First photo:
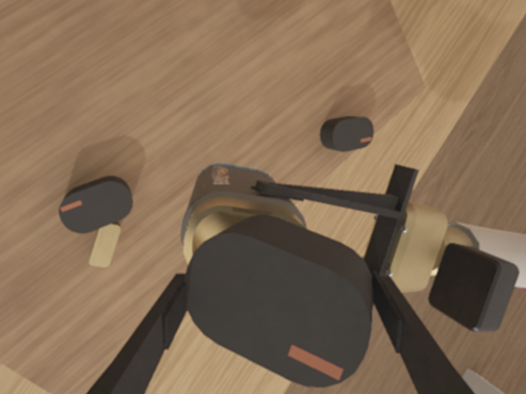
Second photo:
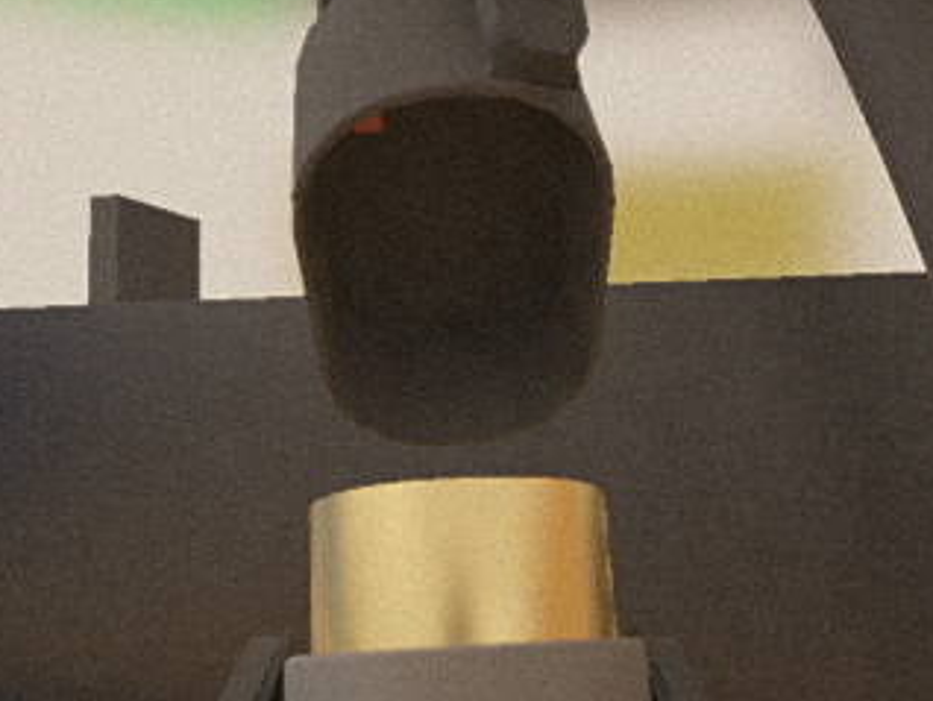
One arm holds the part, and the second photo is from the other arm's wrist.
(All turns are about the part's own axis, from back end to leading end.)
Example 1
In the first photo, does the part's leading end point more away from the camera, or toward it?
Away
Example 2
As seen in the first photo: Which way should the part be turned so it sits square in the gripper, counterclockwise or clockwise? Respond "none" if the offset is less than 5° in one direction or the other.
Counterclockwise
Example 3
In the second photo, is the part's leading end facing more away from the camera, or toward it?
Toward
